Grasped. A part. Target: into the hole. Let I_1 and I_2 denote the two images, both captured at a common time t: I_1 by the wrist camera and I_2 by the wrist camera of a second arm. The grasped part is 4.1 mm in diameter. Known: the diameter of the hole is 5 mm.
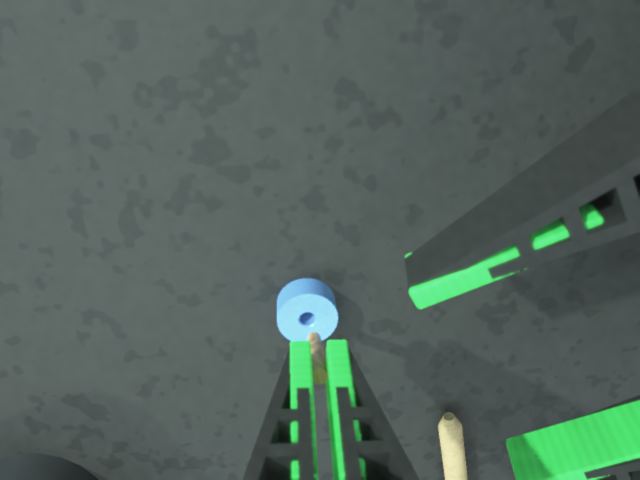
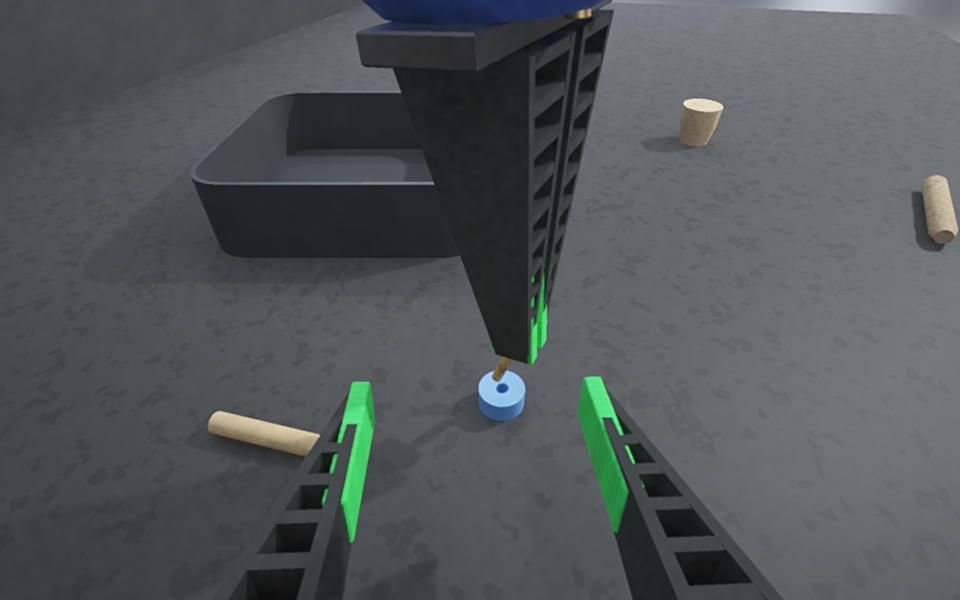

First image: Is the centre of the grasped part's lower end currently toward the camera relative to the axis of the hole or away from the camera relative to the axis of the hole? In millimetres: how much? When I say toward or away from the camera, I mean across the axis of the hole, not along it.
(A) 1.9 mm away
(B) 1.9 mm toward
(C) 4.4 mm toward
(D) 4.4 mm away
A
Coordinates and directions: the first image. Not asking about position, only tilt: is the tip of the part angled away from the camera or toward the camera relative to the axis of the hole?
away
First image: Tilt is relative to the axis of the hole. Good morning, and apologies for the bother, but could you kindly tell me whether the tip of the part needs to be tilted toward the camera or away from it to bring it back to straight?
Toward
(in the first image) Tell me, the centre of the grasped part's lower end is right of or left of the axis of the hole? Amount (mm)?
right, 1.4 mm
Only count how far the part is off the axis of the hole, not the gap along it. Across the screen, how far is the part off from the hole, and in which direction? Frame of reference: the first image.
1.4 mm to the right
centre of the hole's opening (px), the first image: [307, 319]
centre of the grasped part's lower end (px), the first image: [314, 338]
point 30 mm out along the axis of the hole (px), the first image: [314, 387]
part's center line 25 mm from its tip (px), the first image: [318, 370]
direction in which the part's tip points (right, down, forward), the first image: [-0.06, -0.15, 0.99]
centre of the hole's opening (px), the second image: [501, 387]
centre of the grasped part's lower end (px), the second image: [496, 377]
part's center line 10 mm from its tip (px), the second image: [504, 363]
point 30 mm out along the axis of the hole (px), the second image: [503, 335]
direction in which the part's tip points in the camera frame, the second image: [-0.29, 0.65, 0.70]
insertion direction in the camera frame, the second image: [0.01, 0.77, 0.64]
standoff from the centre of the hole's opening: 7.1 mm
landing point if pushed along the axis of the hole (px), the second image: [496, 389]
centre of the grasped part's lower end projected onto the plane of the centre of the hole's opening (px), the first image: [312, 324]
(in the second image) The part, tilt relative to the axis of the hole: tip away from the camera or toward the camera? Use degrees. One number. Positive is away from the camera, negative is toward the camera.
7
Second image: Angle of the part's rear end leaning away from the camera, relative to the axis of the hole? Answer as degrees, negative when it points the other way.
-7
